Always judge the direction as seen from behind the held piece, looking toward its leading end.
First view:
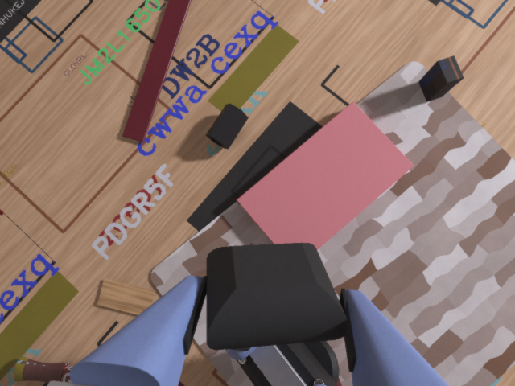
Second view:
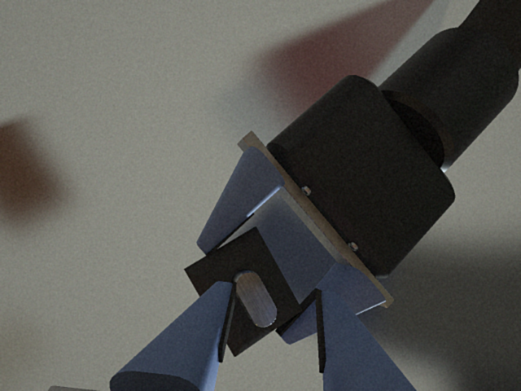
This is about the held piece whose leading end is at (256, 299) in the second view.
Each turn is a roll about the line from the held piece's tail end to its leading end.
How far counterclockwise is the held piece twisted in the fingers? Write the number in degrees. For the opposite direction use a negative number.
12.4
